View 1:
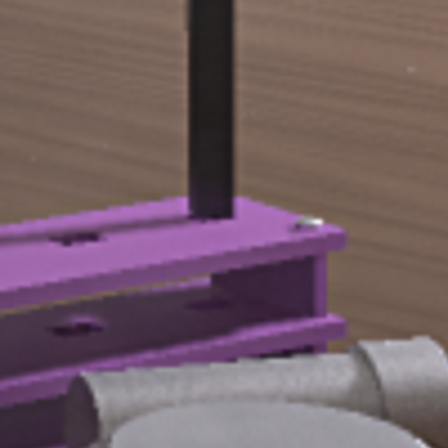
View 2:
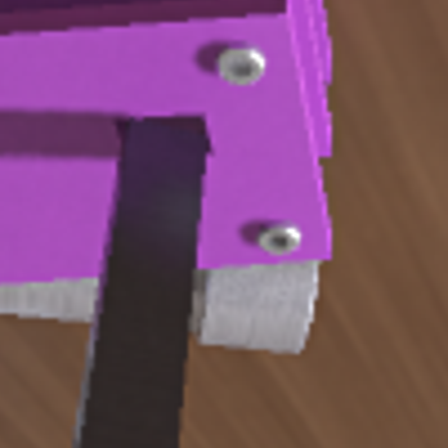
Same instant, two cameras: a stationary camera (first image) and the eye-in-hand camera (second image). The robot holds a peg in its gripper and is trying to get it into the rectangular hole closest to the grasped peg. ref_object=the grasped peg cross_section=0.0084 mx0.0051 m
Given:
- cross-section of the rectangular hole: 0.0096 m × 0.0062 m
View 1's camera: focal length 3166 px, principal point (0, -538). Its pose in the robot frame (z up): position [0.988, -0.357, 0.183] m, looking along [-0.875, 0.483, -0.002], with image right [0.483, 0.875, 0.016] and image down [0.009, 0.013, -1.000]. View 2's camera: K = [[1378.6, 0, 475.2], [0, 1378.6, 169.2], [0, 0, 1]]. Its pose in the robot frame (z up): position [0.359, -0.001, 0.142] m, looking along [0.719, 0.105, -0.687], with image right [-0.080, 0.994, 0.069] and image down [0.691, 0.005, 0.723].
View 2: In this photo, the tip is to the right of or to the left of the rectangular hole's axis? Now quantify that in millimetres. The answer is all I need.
0 mm
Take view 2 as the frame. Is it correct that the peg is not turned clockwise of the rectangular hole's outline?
No
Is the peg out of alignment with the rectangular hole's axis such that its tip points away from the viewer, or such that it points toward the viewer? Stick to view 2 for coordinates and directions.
away
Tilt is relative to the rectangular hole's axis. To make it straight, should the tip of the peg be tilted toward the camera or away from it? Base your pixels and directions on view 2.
The tip should be tilted 2° toward the camera.
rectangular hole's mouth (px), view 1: (211, 216)
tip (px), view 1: (211, 215)
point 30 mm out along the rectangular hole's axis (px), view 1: (214, 63)
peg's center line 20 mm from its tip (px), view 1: (211, 112)
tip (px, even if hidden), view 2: (164, 138)
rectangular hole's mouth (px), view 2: (164, 137)
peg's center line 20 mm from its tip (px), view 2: (146, 277)
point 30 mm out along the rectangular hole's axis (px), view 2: (136, 364)
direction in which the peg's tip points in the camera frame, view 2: [-0.07, -0.69, 0.72]
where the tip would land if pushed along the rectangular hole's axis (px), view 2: (164, 137)
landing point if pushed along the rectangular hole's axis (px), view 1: (211, 216)
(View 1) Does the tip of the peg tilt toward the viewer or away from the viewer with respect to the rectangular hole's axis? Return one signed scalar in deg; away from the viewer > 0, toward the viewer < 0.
-2
